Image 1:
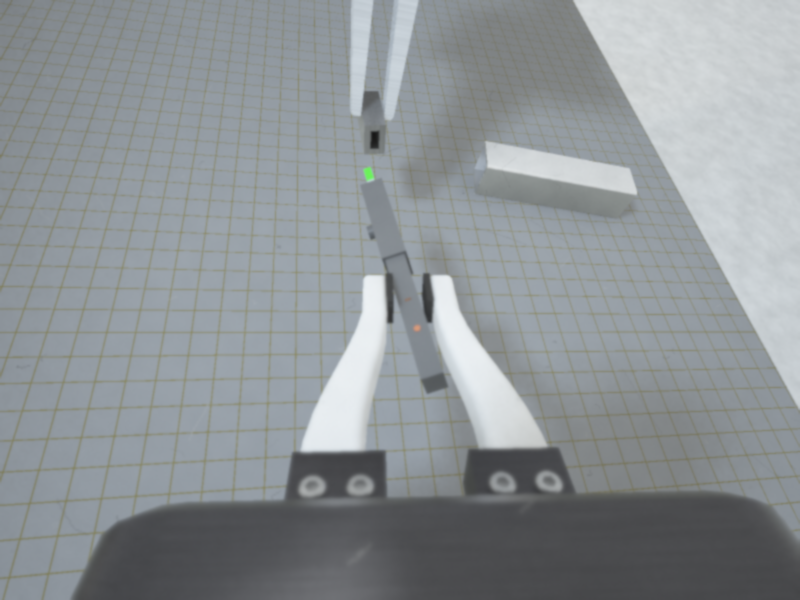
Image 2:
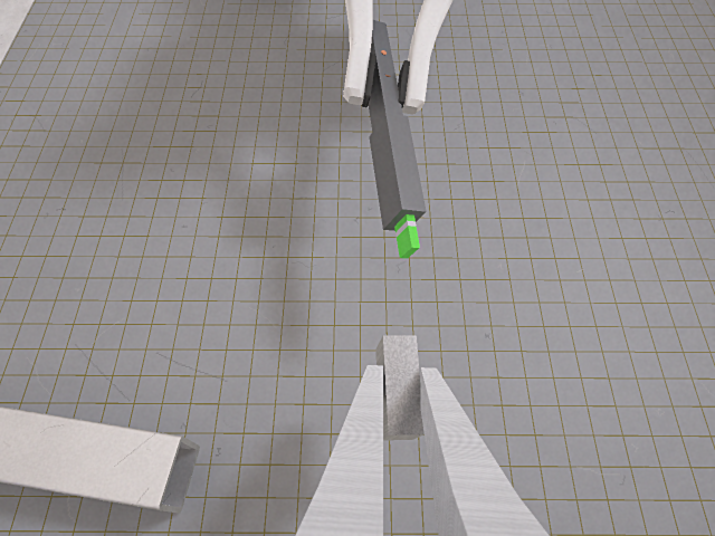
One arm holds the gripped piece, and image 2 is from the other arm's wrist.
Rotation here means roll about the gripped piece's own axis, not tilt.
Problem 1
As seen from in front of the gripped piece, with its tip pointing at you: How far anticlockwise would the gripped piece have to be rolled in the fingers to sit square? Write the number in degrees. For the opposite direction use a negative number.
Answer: 15
